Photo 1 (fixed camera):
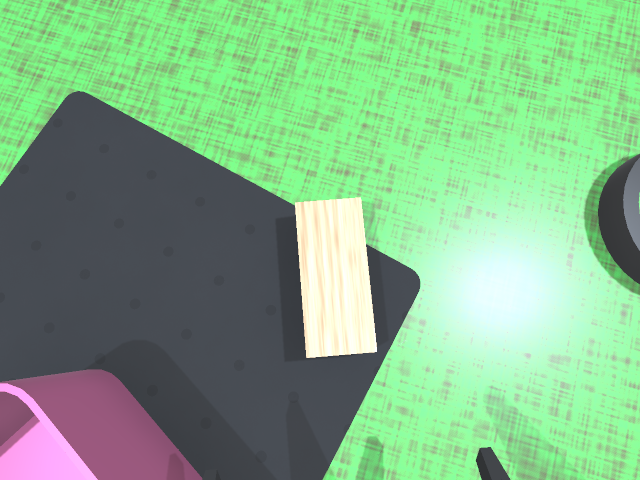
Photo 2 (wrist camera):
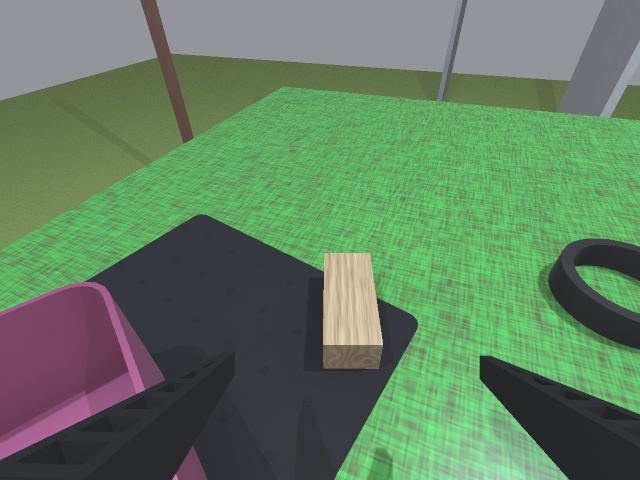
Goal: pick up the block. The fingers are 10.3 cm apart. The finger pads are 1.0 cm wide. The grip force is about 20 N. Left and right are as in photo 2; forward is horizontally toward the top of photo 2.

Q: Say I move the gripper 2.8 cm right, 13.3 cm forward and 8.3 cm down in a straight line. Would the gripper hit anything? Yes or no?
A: Yes
